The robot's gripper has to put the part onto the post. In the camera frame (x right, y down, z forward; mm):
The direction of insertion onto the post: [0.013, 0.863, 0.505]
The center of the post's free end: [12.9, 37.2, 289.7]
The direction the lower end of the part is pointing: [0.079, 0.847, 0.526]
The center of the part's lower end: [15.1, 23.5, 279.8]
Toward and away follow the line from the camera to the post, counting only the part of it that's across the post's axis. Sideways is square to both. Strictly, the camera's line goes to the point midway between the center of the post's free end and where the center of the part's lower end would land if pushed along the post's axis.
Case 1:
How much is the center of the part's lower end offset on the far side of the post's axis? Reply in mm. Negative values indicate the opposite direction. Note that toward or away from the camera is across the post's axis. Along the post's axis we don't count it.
-1

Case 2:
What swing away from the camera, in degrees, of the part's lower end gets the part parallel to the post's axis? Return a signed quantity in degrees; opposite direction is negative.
-2

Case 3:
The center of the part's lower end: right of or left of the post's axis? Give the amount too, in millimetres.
2 mm right

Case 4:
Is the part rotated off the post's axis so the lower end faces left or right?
right
